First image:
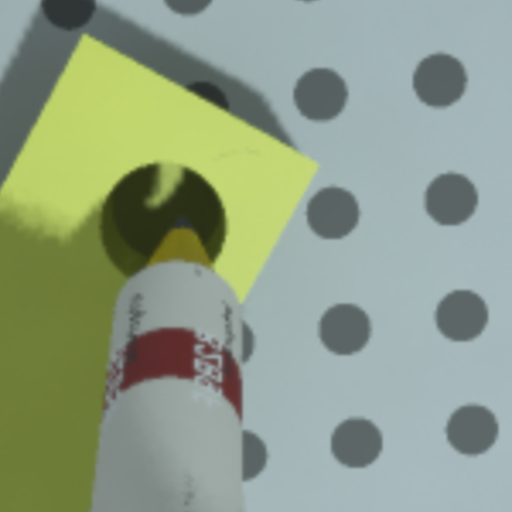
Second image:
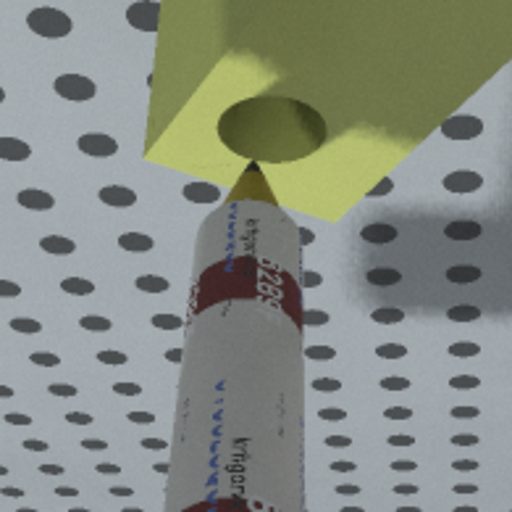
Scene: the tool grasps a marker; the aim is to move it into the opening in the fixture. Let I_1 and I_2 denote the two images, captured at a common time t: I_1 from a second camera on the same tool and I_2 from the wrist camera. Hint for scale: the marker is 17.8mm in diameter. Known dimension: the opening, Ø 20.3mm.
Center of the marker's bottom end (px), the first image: (183, 221)
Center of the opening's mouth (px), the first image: (163, 225)
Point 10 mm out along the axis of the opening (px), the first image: (162, 231)
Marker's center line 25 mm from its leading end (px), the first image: (178, 308)
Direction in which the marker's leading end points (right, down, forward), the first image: [0.03, -0.54, 0.84]
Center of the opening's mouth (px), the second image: (271, 130)
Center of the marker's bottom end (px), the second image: (253, 165)
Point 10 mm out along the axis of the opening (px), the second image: (269, 175)
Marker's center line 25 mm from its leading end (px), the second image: (249, 239)
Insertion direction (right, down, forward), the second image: [0.05, -0.84, 0.54]
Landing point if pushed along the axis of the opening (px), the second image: (254, 134)
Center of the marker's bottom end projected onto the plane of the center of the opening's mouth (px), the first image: (183, 217)
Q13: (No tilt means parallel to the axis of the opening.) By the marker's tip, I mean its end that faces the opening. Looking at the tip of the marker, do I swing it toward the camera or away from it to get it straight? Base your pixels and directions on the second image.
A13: Toward
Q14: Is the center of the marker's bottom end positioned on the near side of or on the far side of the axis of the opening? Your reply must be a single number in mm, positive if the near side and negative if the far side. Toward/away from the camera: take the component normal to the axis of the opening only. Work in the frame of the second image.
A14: -1.5
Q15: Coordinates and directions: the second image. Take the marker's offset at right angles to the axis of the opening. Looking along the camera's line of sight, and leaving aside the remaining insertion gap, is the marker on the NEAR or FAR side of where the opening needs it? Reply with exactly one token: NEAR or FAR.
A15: FAR
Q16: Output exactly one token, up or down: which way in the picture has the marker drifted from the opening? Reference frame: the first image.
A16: up
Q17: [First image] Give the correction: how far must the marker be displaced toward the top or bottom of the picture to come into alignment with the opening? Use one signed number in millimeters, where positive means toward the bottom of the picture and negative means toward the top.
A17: +1.4 mm
